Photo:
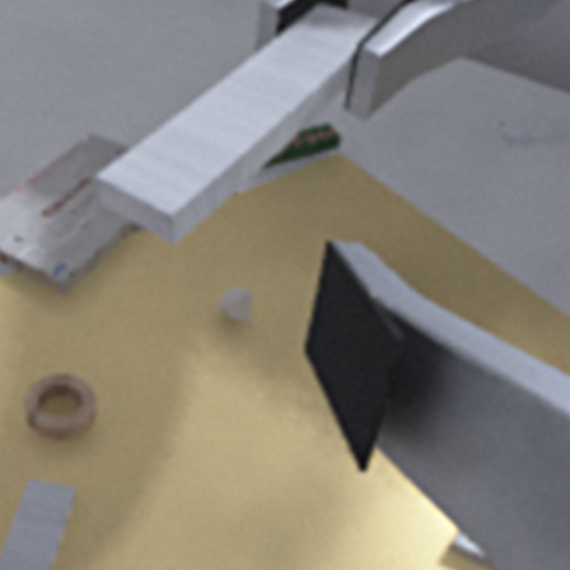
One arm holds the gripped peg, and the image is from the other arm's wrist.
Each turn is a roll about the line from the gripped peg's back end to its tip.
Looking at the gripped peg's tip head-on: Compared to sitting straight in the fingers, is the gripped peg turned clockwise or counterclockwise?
counterclockwise
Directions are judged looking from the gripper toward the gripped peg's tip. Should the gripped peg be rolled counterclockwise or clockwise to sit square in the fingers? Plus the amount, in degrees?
counterclockwise, 10 deg
